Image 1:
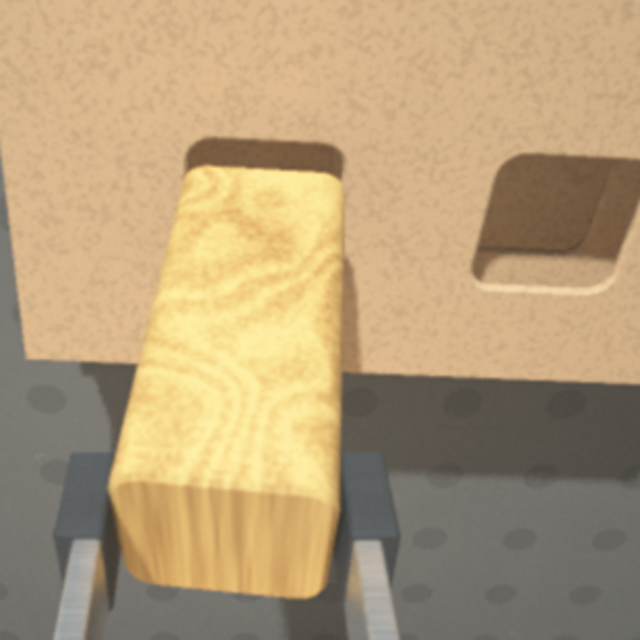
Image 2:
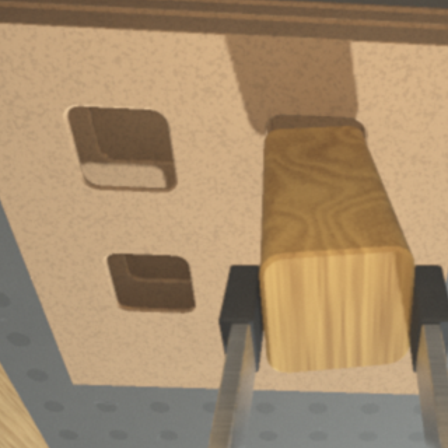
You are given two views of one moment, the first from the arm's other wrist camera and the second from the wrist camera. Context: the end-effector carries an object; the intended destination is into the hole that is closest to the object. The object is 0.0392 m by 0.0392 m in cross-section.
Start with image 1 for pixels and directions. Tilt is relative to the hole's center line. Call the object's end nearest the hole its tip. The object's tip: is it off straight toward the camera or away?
Toward, by 10°.
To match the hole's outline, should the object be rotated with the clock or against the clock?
with
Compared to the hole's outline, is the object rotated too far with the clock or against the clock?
against
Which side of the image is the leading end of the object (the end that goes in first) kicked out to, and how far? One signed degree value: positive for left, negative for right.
-7°
